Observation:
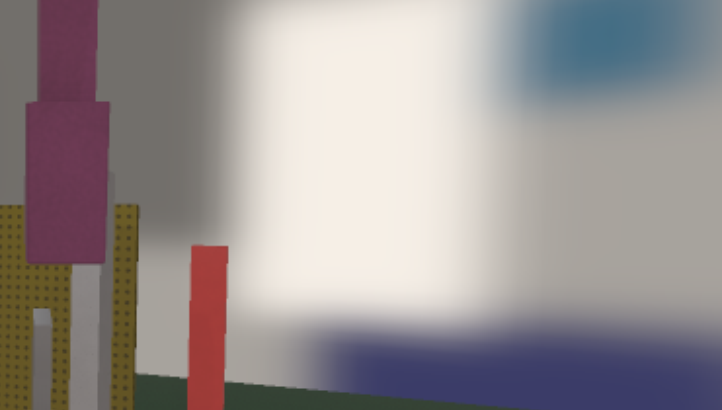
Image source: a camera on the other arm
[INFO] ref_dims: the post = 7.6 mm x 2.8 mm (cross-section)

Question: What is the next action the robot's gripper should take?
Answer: Tilt the gripped component's tail end 3.5 degrees closer to the camera, pivoting on its leading end. Shift the gripped component 3.0 mm left. Then push it straight on.

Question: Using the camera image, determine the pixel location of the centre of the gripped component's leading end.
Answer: (62, 253)

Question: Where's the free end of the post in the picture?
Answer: (42, 316)

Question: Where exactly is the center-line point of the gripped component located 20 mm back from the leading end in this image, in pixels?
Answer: (64, 120)

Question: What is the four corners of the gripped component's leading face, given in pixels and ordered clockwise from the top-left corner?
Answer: (24, 244), (93, 244), (106, 264), (26, 264)

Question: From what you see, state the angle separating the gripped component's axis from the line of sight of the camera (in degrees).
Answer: 79.0

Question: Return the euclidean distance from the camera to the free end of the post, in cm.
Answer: 10.1 cm

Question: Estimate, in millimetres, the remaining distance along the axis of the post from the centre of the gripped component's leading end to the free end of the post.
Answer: 10.2 mm

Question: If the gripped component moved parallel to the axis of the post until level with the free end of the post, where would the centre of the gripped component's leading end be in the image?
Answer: (61, 316)
